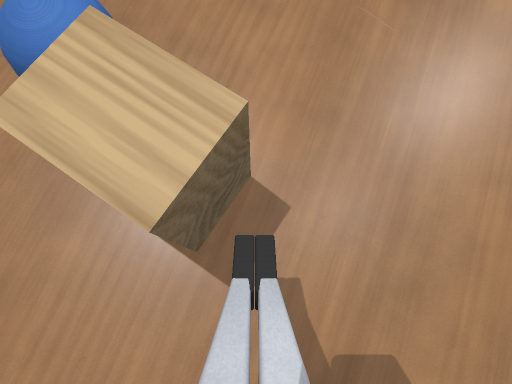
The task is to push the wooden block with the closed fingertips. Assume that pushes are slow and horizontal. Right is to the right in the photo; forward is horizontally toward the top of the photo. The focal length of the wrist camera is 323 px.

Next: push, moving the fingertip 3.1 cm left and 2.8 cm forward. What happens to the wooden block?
It slides along with almost no turn.

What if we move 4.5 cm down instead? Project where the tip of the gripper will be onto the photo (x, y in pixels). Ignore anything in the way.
(254, 253)

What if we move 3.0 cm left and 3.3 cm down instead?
(187, 251)

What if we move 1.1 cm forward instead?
(254, 215)

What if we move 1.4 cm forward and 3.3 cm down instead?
(255, 221)
